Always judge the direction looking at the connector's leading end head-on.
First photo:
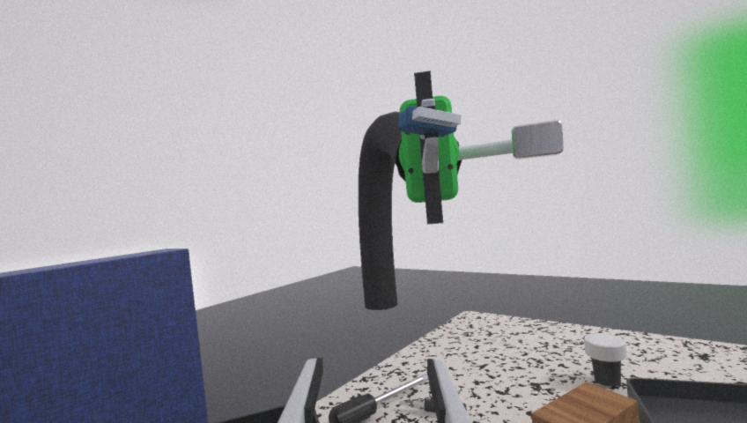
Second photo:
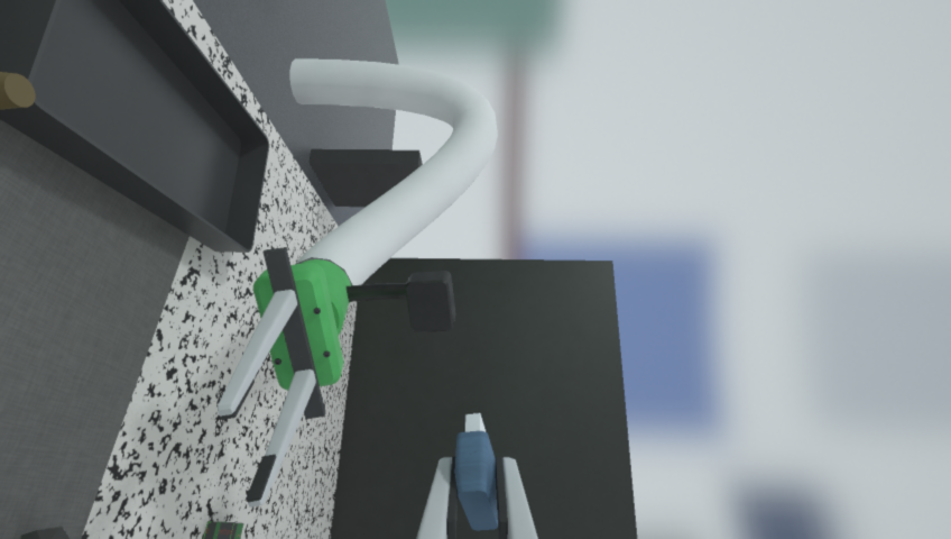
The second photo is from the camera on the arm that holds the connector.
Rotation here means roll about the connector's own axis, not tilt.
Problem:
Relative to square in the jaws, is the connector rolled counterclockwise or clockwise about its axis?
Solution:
clockwise
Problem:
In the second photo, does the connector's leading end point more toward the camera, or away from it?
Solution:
away
